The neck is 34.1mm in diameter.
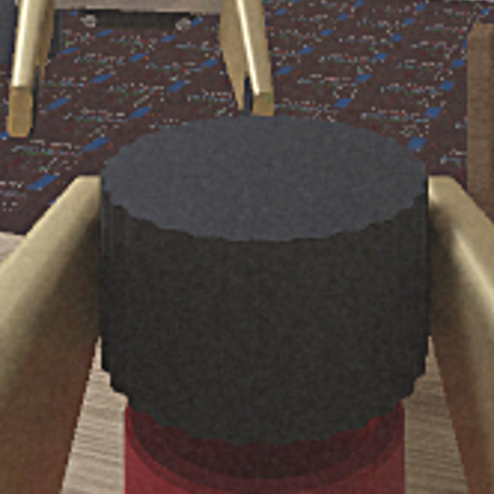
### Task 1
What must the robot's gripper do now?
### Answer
It's lined up and straight, so push it straight on.
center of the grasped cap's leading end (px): (264, 339)
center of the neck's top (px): (264, 400)
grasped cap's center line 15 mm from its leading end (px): (264, 216)
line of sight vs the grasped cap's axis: 61.1°
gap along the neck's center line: 7.5 mm
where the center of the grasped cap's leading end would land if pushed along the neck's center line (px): (264, 400)
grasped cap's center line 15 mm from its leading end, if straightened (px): (263, 216)
